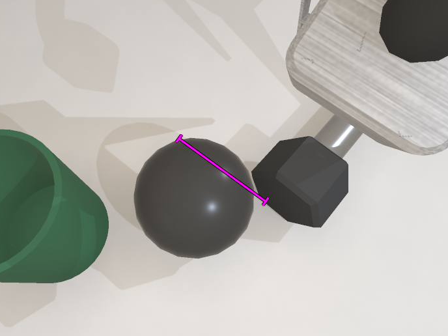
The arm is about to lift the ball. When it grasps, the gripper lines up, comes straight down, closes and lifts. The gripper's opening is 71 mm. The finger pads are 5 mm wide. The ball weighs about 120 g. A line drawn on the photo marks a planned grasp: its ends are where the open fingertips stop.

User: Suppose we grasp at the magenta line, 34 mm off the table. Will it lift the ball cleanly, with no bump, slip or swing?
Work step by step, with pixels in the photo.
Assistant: Open fingertips: (178, 138) and (265, 201)
Way in: clear.
The fingers overlap it by 30 mm from their tips.
They meet a corner or a slope.
That's too steep for friction to hold.
Answer: No.
